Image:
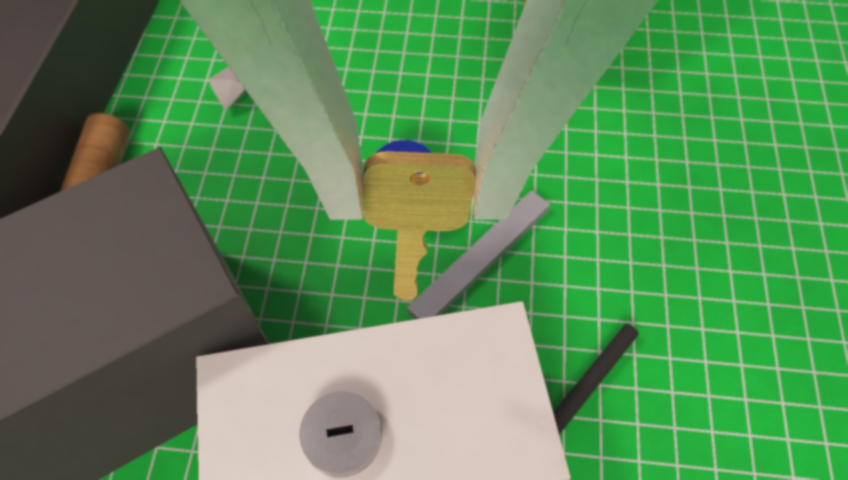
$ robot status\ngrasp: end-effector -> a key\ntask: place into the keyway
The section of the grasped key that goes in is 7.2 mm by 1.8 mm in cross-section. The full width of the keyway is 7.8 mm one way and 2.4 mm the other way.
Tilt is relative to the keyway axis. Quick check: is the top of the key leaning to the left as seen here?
No.
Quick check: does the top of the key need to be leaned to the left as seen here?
Yes.
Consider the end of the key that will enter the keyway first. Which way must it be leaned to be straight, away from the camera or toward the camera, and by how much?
Away from the camera, 3.1°
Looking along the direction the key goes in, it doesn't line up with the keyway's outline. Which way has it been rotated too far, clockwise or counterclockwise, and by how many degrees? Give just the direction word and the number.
clockwise 10.0
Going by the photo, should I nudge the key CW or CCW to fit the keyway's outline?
Nudge it 10.0° CCW.
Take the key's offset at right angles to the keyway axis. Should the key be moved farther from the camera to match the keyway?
No
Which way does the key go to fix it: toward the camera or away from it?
Toward the camera, 18 mm.
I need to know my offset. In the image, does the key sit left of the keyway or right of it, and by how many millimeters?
Right of it, 26 mm
